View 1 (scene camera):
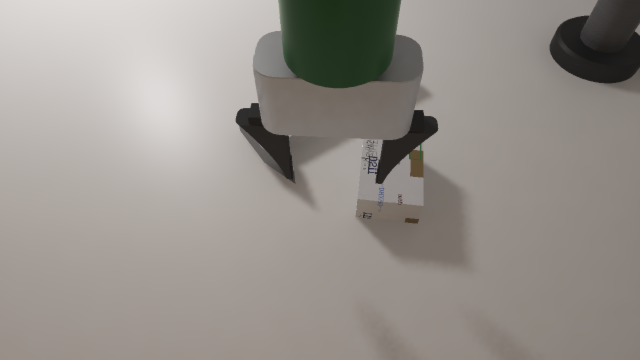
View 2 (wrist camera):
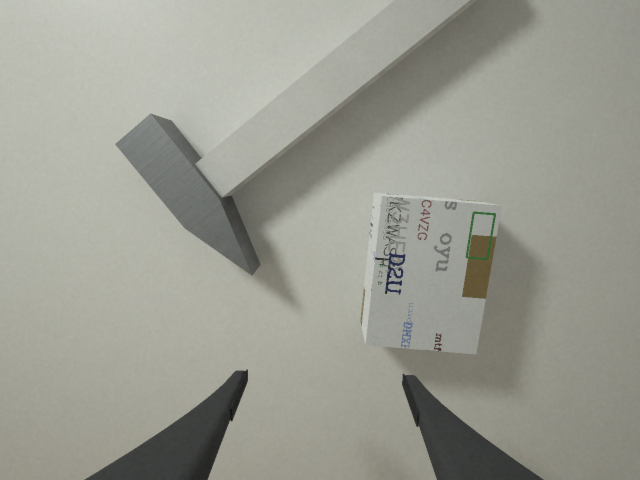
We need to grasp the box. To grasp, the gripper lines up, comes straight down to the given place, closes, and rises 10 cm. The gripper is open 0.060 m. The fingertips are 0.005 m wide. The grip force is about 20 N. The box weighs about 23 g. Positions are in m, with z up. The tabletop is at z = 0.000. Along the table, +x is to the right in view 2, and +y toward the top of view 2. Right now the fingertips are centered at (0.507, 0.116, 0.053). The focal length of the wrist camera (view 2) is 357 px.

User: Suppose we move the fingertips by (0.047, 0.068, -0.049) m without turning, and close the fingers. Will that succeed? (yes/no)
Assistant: no
